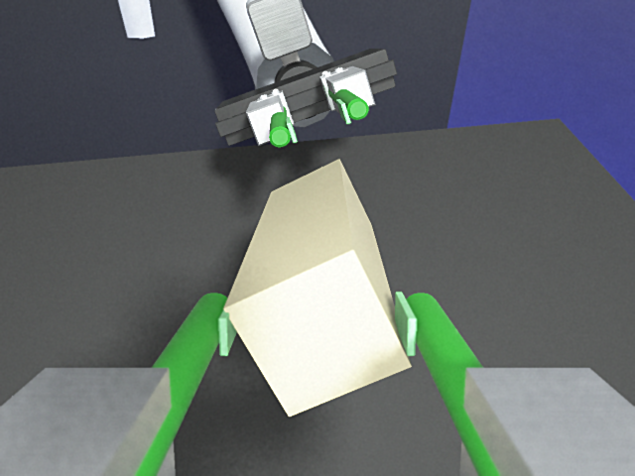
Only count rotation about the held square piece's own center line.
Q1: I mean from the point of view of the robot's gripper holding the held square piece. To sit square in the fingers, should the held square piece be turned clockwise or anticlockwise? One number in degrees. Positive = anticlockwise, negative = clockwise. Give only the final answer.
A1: -26.3
